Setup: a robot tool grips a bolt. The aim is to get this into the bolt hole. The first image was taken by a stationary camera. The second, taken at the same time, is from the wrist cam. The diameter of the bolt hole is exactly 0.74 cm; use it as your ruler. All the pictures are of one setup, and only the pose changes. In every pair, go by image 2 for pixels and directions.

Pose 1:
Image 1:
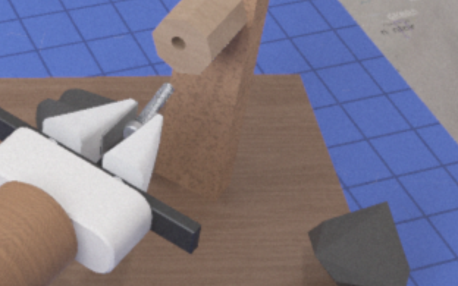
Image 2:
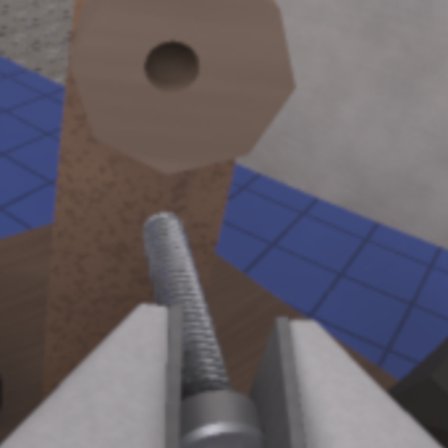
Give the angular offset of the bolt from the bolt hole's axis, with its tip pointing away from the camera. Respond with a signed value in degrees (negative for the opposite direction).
2
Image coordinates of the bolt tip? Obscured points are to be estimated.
[163, 229]
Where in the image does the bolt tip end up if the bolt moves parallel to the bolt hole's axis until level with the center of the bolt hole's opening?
[161, 202]

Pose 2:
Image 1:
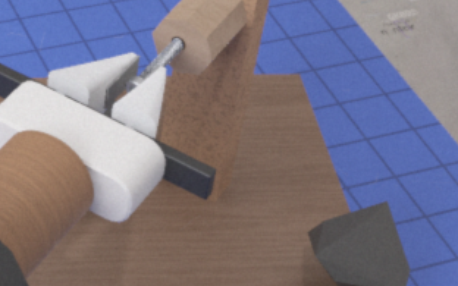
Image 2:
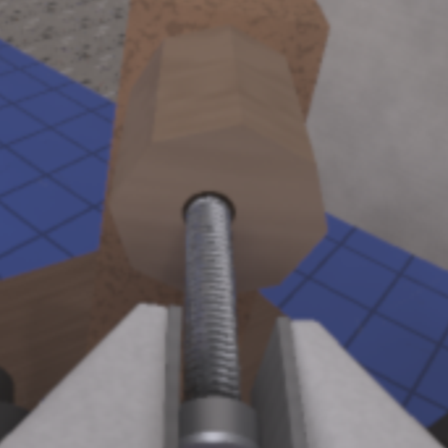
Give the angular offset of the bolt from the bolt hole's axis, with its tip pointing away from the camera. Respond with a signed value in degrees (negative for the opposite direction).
0
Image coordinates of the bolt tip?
[208, 213]
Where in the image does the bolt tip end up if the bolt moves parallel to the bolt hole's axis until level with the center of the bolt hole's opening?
[208, 212]

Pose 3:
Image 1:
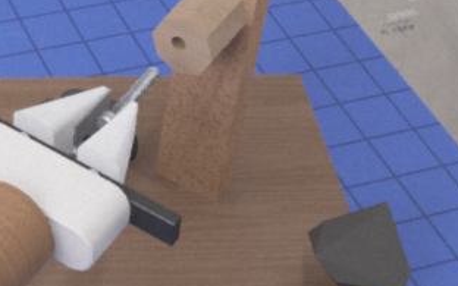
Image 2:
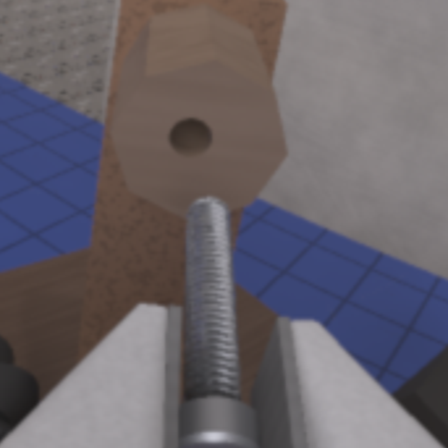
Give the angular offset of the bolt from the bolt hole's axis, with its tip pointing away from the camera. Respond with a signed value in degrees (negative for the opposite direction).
-4
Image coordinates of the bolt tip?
[208, 213]
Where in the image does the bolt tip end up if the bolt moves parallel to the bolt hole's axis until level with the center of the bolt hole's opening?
[200, 133]

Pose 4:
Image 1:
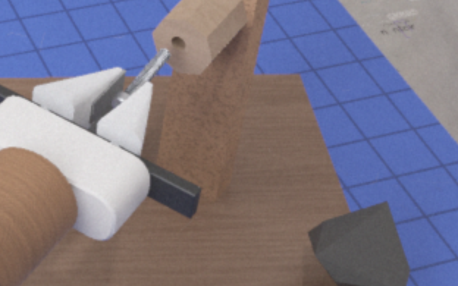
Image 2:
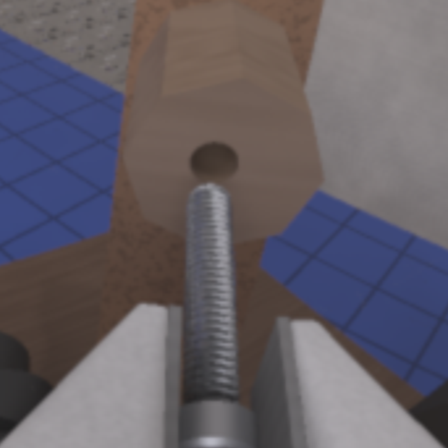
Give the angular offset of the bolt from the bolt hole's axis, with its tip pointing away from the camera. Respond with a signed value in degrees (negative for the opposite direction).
-4
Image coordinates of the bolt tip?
[209, 199]
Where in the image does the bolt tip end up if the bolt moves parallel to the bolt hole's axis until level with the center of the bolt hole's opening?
[208, 158]

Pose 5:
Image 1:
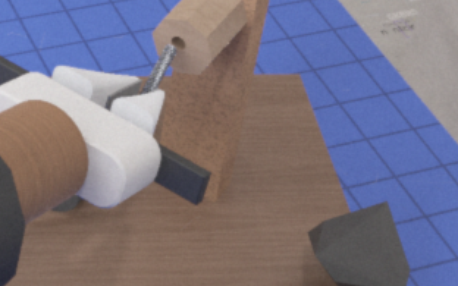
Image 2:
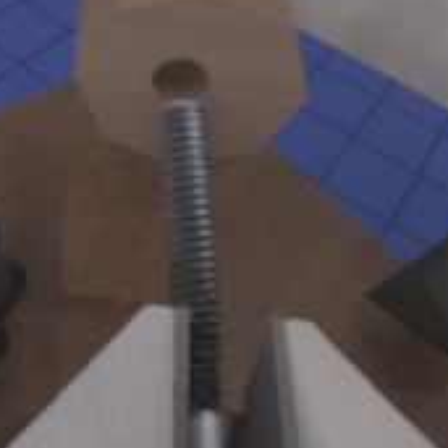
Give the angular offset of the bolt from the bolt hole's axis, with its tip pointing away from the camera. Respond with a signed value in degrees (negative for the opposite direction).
-20
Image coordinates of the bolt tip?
[183, 109]
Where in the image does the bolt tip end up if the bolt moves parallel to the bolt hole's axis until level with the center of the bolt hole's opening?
[182, 70]

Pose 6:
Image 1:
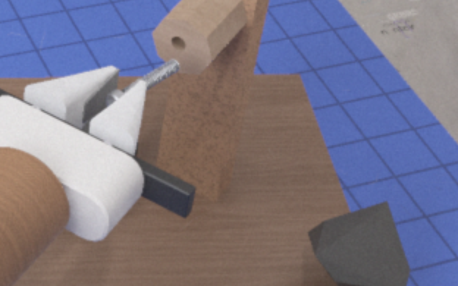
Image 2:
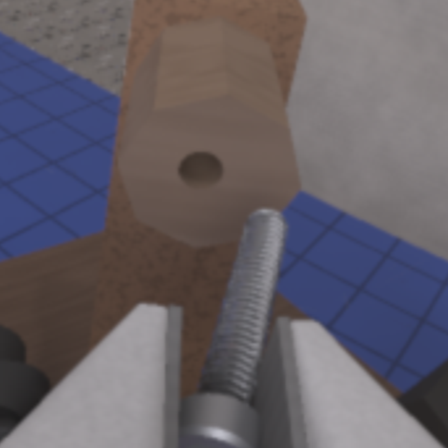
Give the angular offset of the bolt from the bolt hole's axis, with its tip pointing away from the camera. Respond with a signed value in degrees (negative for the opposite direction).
4
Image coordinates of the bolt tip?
[267, 225]
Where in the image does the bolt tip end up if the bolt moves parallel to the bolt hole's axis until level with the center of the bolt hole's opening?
[256, 151]
